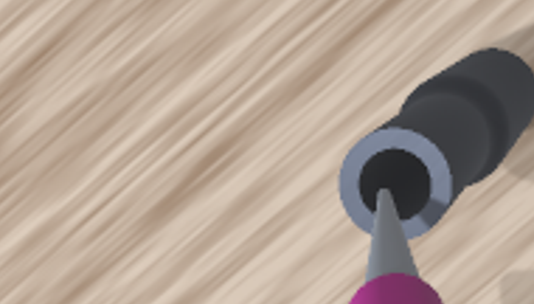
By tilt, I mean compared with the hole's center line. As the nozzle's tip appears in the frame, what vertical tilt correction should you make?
Tip tilted down

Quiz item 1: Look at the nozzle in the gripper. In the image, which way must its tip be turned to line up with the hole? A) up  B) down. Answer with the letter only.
B

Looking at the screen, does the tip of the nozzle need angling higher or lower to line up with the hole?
Lower

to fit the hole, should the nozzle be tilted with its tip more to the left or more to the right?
right

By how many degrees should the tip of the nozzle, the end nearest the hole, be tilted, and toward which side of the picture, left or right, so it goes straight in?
10° to the right
